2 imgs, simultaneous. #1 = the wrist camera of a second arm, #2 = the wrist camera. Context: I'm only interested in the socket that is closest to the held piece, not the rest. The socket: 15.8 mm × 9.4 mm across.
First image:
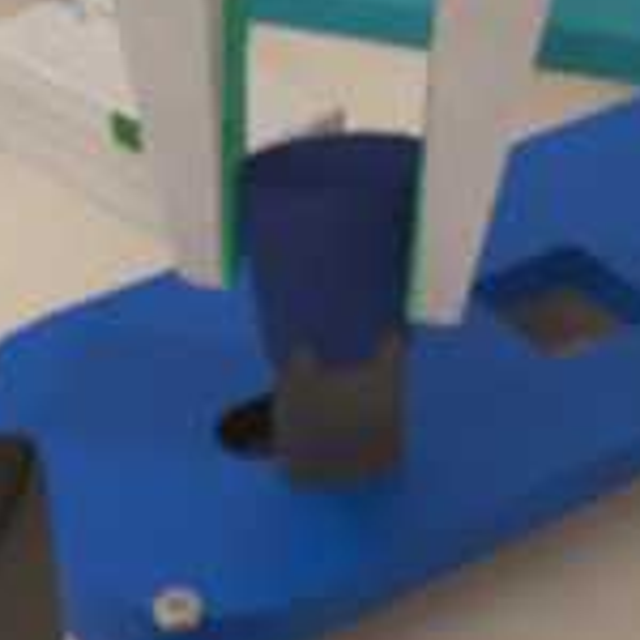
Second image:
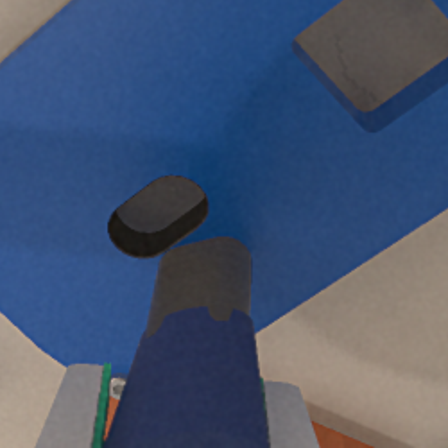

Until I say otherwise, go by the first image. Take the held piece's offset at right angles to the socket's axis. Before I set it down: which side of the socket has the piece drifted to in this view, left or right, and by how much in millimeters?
Right, 6.0 millimeters
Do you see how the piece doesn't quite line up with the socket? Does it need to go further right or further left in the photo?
It needs to go further left.
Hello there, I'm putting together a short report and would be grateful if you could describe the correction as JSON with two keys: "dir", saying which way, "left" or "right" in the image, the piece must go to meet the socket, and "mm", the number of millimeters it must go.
{"dir": "left", "mm": 6.0}
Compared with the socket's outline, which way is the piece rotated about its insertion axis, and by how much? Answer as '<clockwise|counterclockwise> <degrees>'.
clockwise 22
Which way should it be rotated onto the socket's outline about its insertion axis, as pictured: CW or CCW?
CCW
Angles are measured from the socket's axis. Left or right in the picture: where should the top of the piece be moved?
Right
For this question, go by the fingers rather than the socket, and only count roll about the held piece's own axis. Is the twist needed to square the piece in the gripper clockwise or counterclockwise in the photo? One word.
clockwise
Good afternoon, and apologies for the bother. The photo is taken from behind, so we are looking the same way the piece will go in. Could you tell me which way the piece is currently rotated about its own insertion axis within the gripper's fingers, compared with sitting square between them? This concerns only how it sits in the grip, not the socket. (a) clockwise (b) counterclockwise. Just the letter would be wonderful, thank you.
b
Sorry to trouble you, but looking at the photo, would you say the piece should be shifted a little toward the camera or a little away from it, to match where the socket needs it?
away
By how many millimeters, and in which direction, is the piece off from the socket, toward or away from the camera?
7.6 mm toward the camera
